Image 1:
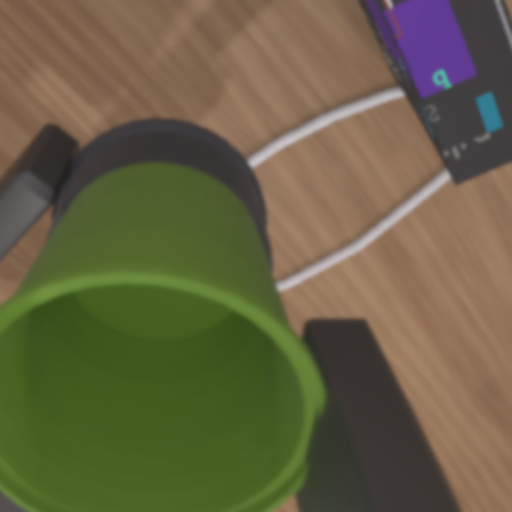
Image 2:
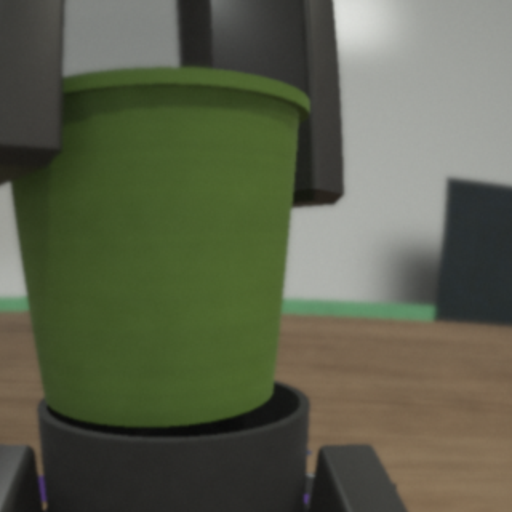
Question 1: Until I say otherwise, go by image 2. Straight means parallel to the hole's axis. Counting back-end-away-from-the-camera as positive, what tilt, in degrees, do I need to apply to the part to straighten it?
3 degrees
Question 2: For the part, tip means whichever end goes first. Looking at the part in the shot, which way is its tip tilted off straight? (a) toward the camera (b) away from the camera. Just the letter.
b
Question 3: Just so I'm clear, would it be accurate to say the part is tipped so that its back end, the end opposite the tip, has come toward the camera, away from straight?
Yes
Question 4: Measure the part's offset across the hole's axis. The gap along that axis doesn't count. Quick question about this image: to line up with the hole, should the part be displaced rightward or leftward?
It should be displaced rightward.
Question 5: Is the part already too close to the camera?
No
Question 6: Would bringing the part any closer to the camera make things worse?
No
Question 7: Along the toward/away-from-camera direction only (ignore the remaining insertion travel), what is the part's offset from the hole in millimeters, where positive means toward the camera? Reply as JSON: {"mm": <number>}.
{"mm": -2.8}
